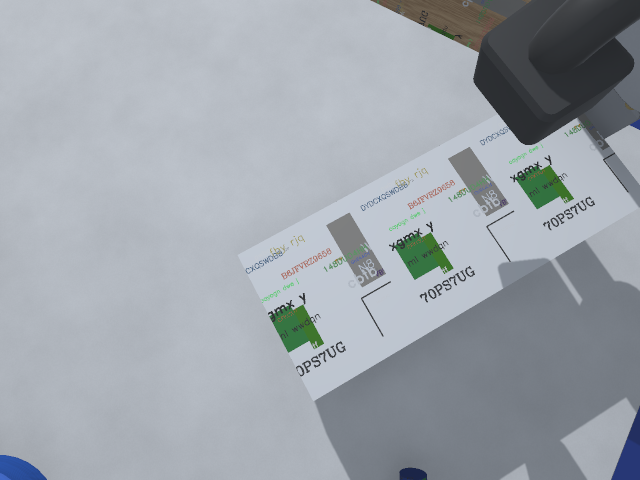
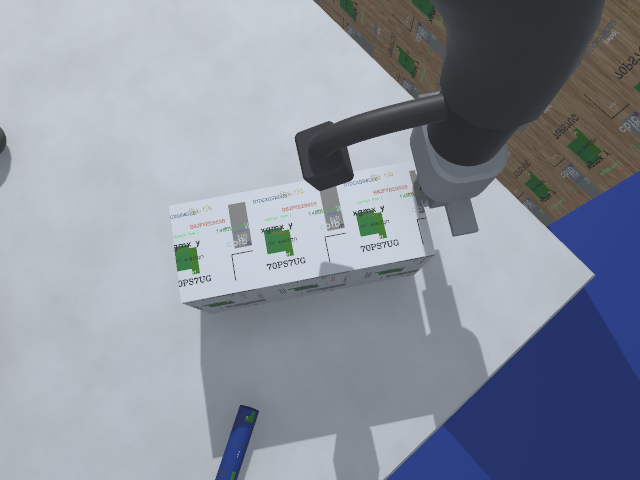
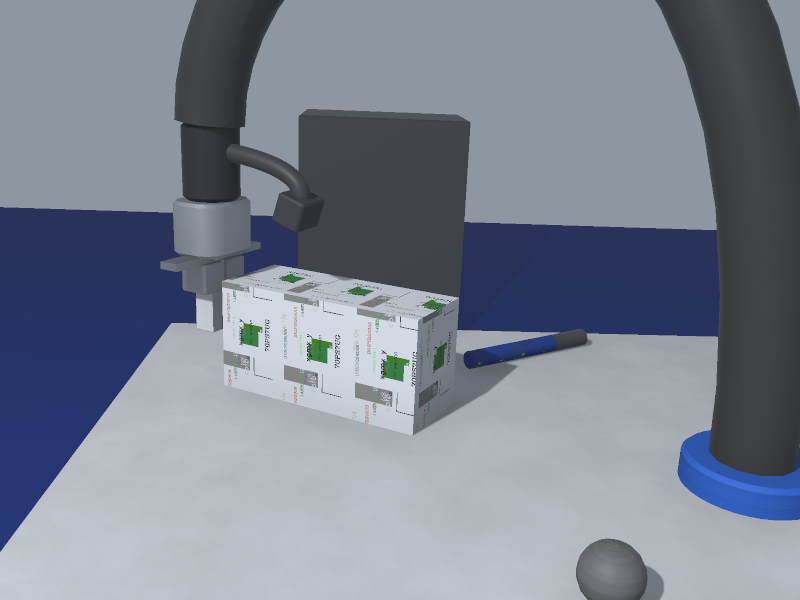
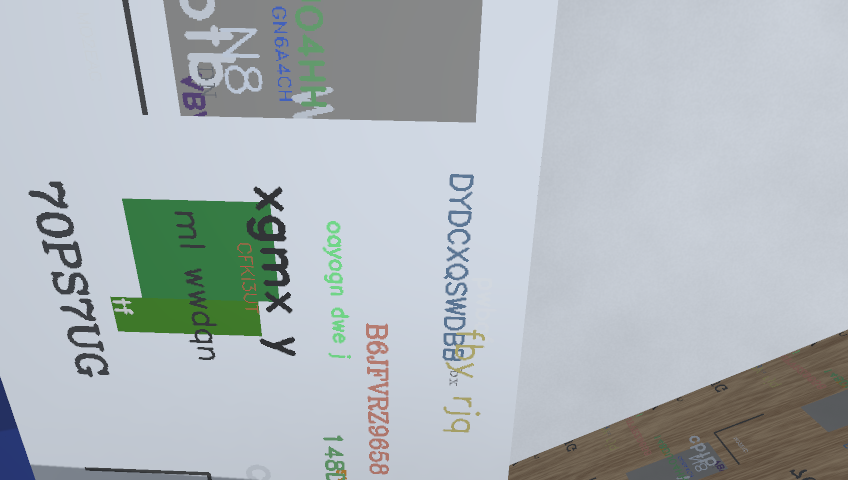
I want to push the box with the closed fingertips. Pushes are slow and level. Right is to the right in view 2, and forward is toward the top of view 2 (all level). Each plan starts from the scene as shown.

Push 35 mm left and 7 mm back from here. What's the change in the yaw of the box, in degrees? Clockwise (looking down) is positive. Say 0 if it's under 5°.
0

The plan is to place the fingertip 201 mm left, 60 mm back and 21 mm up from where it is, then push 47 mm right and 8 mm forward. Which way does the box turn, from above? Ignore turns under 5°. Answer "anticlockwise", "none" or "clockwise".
none
